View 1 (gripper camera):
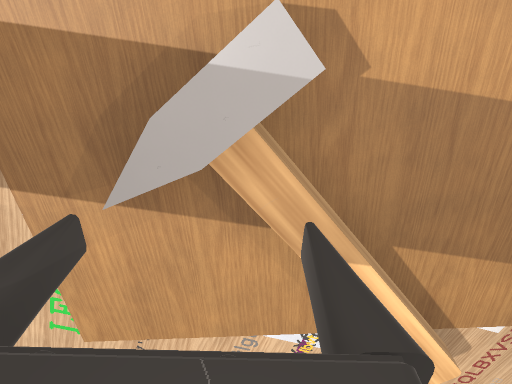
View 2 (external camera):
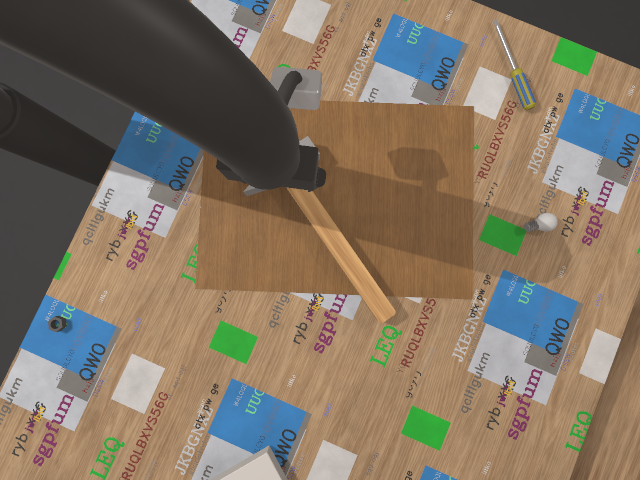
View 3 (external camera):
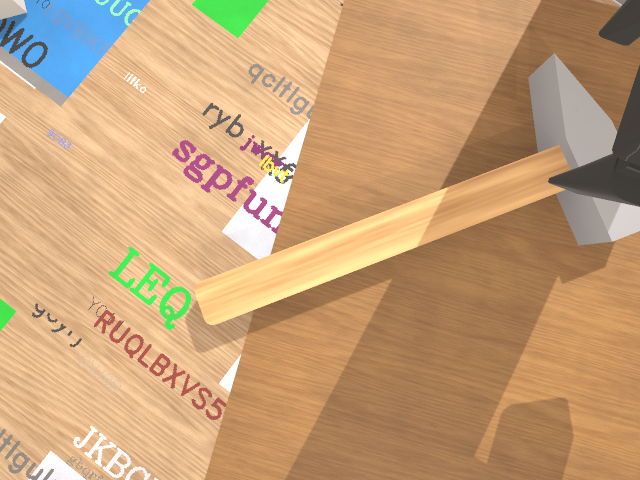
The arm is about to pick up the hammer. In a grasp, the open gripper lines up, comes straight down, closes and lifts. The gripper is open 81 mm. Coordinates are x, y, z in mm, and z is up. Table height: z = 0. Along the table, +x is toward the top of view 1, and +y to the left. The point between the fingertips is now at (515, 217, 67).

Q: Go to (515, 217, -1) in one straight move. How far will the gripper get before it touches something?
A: About 37 mm
